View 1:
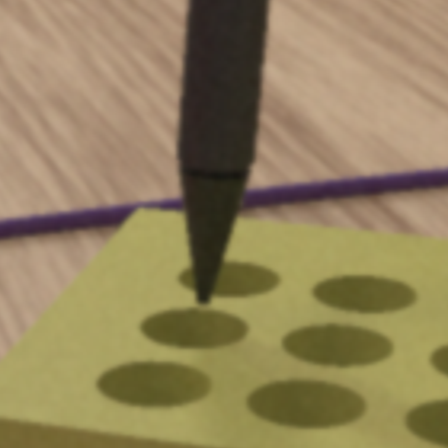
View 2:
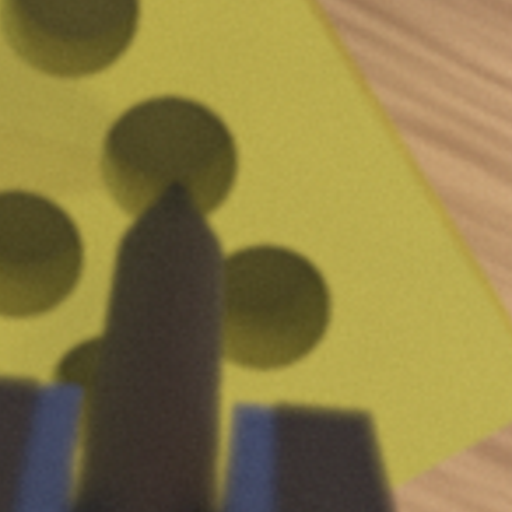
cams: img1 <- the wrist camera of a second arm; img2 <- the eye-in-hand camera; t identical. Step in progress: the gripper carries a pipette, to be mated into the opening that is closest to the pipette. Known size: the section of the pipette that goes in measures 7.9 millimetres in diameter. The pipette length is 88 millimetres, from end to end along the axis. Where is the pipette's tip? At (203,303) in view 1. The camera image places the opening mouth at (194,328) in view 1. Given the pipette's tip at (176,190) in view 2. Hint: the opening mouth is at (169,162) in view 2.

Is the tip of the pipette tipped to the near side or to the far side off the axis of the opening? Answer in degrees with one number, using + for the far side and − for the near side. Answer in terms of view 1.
0.0
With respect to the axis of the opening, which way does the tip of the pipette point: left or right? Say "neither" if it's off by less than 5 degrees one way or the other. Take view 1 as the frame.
neither
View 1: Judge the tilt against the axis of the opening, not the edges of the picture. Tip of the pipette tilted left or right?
Left
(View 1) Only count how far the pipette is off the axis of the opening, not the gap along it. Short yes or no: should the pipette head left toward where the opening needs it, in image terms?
Yes
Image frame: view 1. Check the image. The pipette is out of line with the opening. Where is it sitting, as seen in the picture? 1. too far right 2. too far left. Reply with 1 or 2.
1
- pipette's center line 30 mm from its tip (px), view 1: (226,29)
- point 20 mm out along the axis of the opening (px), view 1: (199,150)
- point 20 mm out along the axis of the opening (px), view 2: (168,236)
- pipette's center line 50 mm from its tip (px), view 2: (150,459)
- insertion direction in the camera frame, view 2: [-0.02, -0.31, 0.95]
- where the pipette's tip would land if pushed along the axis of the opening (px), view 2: (176,183)
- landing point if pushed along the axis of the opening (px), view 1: (202,322)
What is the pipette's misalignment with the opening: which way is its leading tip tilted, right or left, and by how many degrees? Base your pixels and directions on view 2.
Right, 1.9 degrees
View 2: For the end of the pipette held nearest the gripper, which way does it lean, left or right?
left
